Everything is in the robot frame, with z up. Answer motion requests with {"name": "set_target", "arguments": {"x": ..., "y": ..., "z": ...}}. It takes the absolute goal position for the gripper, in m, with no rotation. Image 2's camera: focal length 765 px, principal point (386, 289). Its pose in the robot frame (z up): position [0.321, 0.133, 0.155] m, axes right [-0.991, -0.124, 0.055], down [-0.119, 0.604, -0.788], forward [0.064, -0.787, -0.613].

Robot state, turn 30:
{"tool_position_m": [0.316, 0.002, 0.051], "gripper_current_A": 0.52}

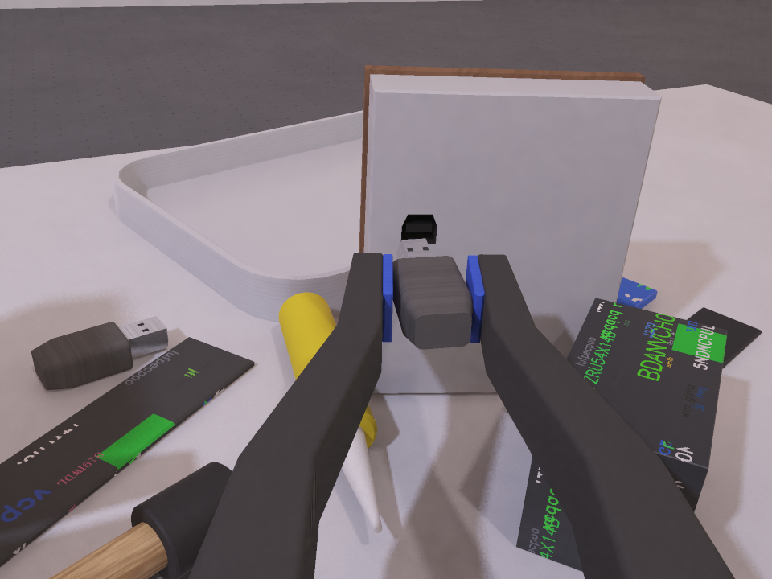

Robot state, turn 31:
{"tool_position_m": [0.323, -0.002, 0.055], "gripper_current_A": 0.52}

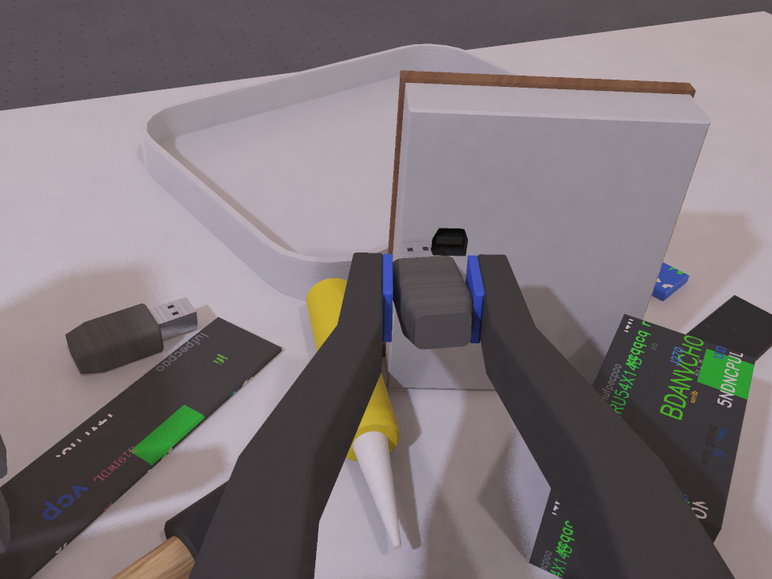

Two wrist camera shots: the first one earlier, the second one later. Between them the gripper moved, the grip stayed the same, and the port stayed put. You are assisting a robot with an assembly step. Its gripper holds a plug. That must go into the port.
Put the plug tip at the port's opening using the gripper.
{"name": "set_target", "arguments": {"x": 0.315, "y": -0.008, "z": 0.055}}

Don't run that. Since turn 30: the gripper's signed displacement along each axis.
[0.007, -0.004, 0.004]

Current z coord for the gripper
0.055
